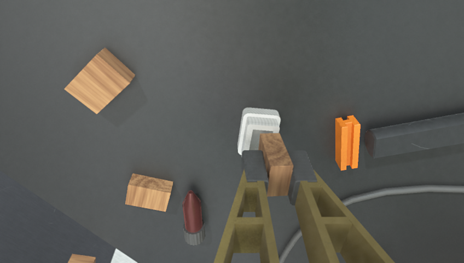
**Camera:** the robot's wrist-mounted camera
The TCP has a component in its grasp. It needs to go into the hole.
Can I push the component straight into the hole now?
Not yet. Swing the component's back end 4° left, pivoting on its leading end. Twist it 5° clockwise, as seen from its back end. Shift the component 4.2 mm left and 1.1 mm toward the camera. Then guide it straight in.
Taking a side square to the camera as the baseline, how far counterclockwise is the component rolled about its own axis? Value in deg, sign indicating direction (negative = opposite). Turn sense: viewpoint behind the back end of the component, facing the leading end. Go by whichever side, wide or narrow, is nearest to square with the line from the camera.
-20
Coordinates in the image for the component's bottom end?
(267, 147)
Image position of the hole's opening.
(260, 144)
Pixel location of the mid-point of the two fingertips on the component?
(272, 162)
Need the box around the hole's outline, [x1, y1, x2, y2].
[247, 129, 273, 159]
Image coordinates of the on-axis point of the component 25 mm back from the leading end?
(277, 176)
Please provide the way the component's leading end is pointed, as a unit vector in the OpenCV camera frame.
[-0.09, -0.54, 0.84]
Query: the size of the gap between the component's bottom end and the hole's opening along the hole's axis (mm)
2.4 mm
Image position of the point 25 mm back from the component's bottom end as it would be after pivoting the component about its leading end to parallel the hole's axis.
(274, 177)
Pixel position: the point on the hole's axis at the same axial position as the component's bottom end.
(260, 147)
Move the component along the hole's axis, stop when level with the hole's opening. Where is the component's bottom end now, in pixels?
(267, 144)
